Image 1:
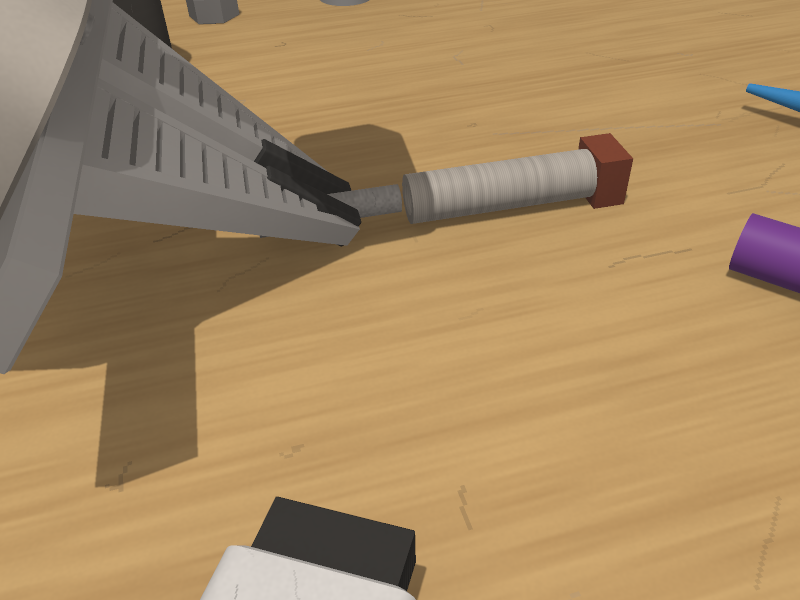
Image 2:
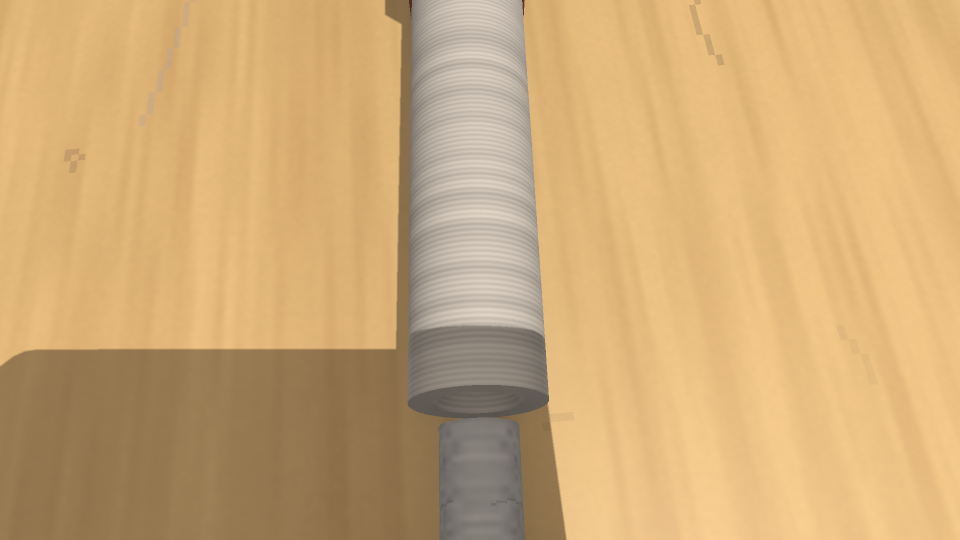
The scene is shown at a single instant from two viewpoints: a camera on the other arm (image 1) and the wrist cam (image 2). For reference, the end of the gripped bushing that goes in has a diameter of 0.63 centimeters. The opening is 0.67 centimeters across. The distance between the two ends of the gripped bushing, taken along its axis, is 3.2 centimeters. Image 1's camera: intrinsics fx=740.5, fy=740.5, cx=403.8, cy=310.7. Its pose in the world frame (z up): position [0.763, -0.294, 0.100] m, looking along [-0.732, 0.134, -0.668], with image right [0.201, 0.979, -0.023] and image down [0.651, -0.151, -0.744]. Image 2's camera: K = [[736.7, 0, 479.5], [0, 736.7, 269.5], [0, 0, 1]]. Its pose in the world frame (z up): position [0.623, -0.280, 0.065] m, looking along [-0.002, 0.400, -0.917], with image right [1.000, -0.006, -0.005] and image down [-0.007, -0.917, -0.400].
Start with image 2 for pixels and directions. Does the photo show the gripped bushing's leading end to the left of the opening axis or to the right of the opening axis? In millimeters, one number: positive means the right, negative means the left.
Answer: 0.0
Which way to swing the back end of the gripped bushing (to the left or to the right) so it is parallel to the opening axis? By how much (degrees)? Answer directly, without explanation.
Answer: 0.0 degrees
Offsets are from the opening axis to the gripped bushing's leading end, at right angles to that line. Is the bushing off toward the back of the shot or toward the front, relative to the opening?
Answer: Toward the front
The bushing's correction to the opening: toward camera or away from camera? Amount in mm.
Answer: Away from camera, 0.7 mm.
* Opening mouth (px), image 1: [407, 199]
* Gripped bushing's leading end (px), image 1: [399, 198]
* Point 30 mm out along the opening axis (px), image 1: [276, 218]
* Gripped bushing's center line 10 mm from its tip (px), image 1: [355, 204]
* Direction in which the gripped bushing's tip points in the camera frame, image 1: [0.97, -0.17, 0.15]
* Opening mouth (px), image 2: [478, 403]
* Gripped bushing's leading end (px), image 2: [479, 426]
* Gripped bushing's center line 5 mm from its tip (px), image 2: [480, 492]
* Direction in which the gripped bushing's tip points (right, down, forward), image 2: [-0.03, -0.92, 0.40]
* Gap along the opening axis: 2.0 mm
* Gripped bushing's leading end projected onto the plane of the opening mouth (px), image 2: [478, 401]
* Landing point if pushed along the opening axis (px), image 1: [407, 196]
